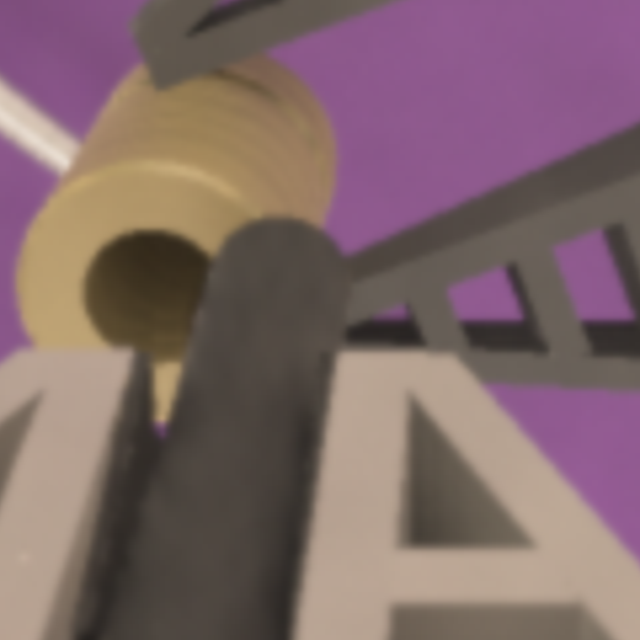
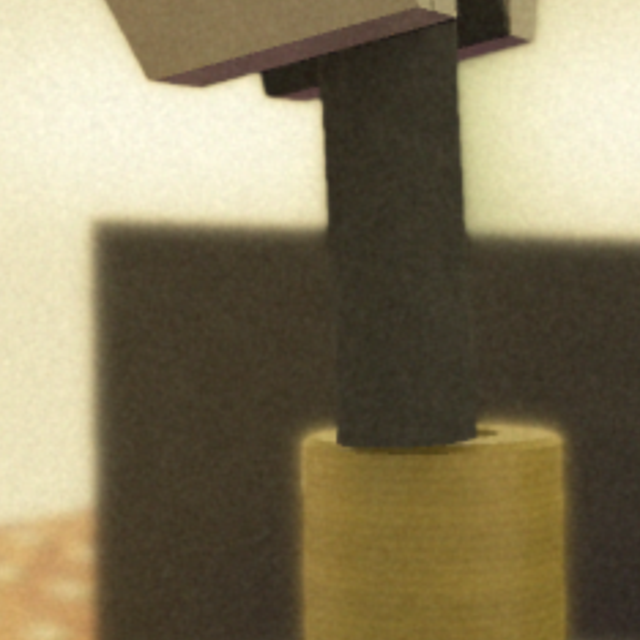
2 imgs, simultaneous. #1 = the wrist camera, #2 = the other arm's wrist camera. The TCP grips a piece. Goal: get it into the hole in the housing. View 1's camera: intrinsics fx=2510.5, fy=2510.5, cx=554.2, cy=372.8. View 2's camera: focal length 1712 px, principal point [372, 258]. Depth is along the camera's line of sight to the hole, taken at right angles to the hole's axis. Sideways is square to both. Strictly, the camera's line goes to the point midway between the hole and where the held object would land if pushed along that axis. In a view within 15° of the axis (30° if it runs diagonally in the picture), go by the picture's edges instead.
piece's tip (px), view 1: [281, 281]
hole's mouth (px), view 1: [155, 297]
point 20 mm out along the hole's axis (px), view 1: [79, 464]
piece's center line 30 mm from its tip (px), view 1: [216, 573]
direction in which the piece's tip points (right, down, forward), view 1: [-0.02, -0.41, 0.91]
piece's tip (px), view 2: [407, 439]
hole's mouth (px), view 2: [431, 433]
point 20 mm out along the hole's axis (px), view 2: [426, 62]
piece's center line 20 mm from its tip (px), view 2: [386, 40]
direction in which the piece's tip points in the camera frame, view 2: [0.05, 1.00, 0.01]
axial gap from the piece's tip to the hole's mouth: 0.3 mm
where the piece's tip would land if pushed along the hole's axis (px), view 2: [407, 445]
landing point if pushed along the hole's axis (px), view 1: [281, 279]

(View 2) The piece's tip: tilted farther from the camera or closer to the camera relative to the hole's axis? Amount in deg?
farther, 1°

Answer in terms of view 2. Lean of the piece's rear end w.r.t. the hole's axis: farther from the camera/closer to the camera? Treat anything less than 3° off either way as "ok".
ok

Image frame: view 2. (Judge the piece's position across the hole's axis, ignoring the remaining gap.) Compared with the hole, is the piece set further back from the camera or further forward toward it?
Further forward

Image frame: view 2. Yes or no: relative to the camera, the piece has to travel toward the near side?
No

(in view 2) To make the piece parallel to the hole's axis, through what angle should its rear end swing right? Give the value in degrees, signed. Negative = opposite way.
2

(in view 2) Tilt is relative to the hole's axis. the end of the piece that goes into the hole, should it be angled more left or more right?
left

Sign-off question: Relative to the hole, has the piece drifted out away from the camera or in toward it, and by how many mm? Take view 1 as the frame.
In toward the camera, 3.4 mm
